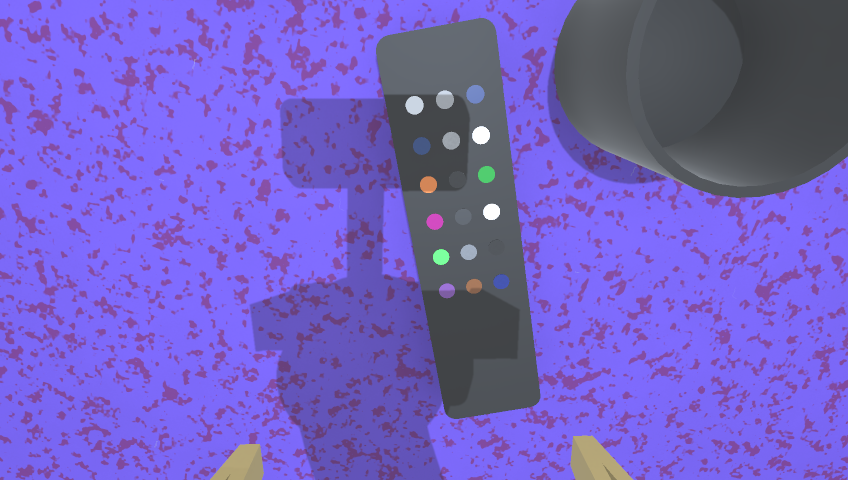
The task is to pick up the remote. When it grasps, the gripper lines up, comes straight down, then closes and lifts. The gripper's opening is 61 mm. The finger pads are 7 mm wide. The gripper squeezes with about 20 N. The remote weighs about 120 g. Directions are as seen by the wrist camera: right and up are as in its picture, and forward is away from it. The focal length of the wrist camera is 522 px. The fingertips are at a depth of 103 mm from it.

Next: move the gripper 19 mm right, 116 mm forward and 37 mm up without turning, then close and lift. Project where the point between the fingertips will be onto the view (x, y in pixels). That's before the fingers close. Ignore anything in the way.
[465, 253]

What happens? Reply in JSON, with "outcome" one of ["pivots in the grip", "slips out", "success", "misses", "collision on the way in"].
{"outcome": "misses"}
